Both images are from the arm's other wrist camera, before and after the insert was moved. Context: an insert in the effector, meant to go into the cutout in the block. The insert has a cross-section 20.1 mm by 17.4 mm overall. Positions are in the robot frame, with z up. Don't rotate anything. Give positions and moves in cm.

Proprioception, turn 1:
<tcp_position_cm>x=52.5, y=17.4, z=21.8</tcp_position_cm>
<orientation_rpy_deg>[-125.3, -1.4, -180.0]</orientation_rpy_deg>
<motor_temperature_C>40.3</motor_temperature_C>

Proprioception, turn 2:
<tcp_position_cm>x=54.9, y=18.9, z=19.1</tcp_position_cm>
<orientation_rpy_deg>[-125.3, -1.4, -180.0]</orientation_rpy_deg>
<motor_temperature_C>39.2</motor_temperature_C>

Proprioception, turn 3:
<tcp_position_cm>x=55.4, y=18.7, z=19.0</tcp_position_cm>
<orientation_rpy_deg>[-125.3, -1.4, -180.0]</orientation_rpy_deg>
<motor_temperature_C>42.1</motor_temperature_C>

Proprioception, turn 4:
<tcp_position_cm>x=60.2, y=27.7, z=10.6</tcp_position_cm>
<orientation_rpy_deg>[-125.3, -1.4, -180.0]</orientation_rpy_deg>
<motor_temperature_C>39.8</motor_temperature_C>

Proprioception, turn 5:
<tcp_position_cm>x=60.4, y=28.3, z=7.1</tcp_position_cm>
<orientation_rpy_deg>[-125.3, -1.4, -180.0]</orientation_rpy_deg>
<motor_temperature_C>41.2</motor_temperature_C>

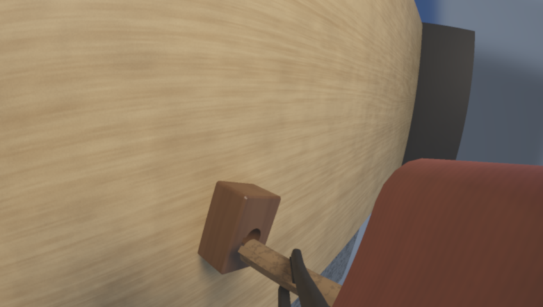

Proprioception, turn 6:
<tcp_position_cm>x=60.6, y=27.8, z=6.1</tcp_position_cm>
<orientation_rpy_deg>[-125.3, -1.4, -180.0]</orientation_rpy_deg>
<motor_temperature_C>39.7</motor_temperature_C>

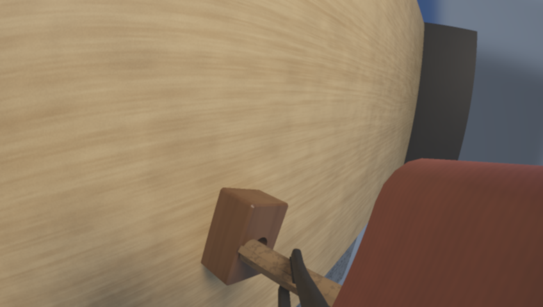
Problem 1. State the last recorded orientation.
[-125.3, -1.4, -180.0]
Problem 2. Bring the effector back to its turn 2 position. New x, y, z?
x=54.9, y=18.9, z=19.1
